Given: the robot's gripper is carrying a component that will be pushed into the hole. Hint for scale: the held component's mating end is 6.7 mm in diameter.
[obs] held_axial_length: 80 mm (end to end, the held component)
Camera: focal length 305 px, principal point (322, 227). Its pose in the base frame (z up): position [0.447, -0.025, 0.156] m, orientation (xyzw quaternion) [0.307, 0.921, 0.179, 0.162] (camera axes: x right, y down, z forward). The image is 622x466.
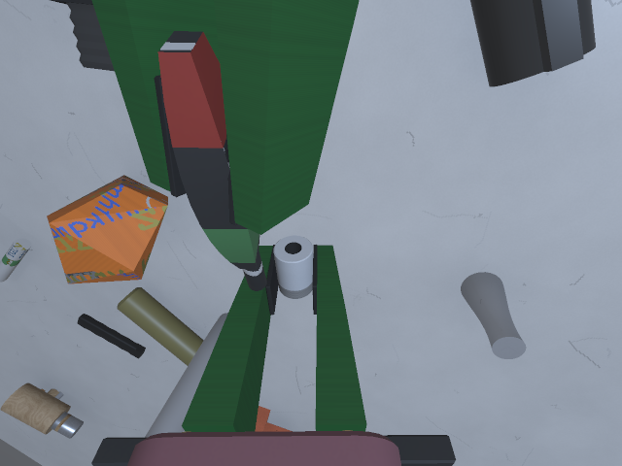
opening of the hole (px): (293, 248)
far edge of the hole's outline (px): (292, 242)
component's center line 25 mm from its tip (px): (245, 243)
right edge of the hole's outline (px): (301, 246)
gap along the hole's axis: 0.2 cm
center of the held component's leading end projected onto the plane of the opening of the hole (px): (258, 286)

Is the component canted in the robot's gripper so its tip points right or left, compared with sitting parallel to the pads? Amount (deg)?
4 degrees left

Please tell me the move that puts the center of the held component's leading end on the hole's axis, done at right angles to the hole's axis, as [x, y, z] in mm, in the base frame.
[-9.0, 0.8, -21.2]

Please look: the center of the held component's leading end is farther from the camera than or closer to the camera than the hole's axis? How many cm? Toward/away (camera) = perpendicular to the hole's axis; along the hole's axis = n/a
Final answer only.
1.7 cm closer

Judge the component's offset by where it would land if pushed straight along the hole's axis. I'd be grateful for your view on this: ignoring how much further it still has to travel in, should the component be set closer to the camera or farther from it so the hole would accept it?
farther

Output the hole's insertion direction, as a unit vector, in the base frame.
[0.65, 0.72, -0.25]

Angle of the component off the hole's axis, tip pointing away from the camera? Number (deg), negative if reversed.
11

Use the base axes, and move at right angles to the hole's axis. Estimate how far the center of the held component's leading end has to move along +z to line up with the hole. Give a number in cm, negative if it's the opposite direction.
-2.1

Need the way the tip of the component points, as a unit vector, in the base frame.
[0.65, 0.63, -0.43]
